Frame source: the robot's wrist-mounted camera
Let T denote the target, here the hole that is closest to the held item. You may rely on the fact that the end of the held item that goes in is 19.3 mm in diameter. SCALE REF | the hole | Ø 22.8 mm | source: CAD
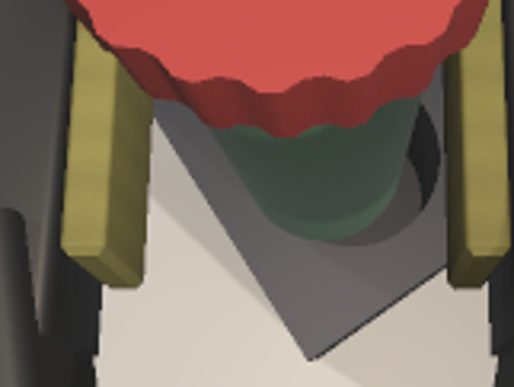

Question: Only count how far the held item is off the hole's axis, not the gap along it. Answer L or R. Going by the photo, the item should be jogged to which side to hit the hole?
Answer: R

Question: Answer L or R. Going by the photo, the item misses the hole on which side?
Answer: L

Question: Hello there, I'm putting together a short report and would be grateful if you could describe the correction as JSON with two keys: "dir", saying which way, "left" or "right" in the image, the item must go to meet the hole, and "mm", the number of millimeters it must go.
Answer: {"dir": "right", "mm": 3.6}

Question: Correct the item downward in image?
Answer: No

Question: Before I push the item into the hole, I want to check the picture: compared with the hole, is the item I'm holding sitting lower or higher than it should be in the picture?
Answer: lower

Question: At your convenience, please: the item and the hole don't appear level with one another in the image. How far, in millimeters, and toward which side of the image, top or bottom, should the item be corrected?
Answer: Toward the top, 1.6 mm
